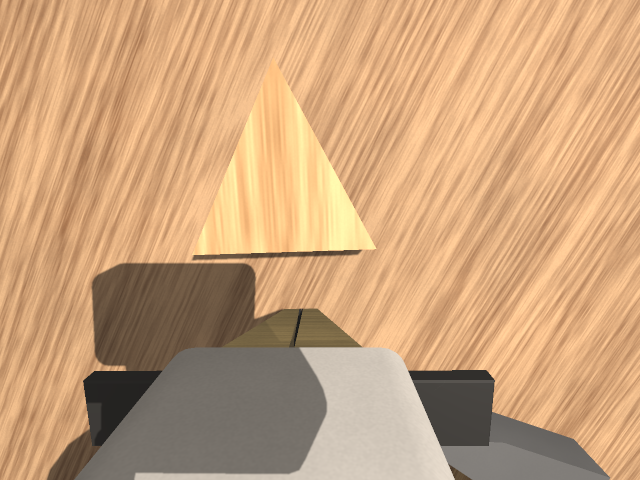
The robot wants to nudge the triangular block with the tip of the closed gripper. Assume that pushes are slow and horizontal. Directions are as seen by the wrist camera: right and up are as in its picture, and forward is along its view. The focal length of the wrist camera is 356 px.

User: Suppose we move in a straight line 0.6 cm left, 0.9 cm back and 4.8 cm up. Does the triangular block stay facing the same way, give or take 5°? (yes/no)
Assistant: yes

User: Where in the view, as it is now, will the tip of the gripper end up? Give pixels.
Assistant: [286, 215]

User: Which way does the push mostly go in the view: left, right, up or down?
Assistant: up

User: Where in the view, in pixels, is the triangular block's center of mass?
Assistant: [282, 190]

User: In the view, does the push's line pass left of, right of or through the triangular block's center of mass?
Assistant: Through it
